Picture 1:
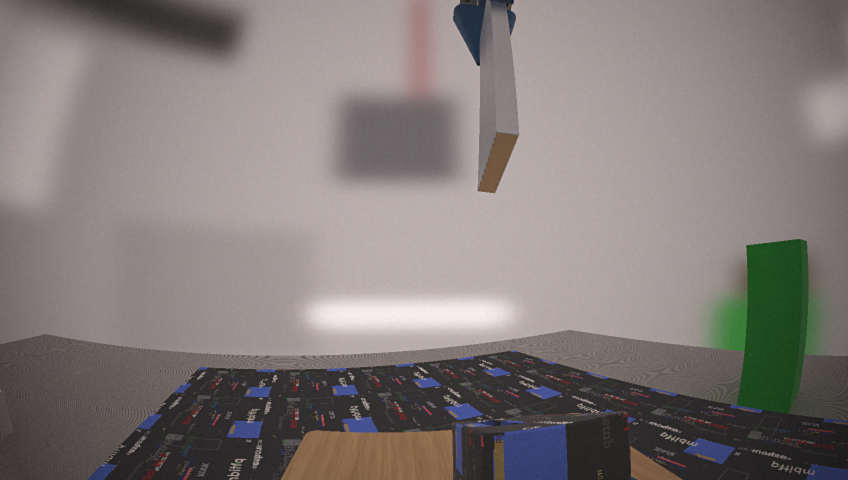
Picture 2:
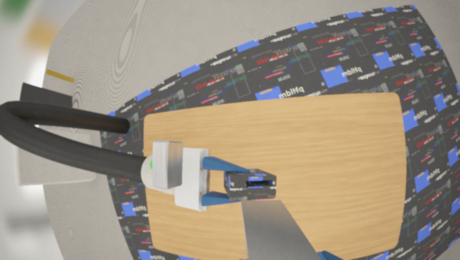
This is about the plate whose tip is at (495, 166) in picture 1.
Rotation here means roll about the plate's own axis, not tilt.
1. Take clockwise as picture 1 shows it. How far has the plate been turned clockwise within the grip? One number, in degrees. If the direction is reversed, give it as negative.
0
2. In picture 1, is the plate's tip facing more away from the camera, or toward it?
Toward
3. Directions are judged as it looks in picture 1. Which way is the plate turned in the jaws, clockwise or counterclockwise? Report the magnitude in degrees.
0 deg
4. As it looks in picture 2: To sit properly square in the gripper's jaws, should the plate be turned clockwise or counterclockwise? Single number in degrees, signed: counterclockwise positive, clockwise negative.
0
